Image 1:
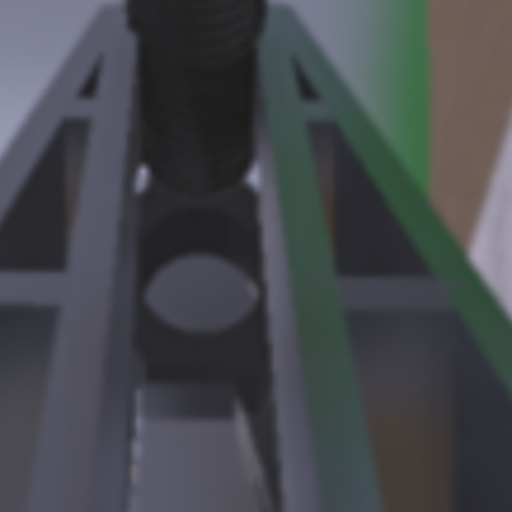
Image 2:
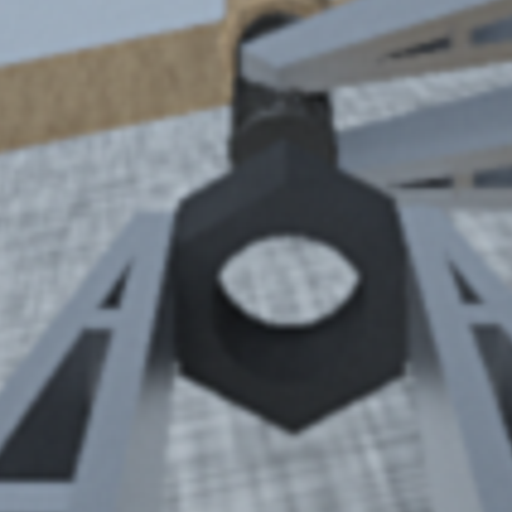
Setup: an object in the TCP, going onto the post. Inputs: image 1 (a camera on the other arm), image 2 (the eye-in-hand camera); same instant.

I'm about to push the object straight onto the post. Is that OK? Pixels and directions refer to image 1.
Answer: Yes. It's lined up and straight, so push it straight on.
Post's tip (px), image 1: (198, 141)
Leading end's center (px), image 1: (200, 266)
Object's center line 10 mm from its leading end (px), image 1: (201, 314)
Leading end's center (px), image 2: (288, 256)
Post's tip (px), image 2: (283, 161)
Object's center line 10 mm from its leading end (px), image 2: (289, 310)
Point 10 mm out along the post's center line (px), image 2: (284, 200)
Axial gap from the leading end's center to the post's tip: 22 mm
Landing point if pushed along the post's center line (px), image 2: (284, 162)
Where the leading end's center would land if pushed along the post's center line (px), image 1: (198, 143)
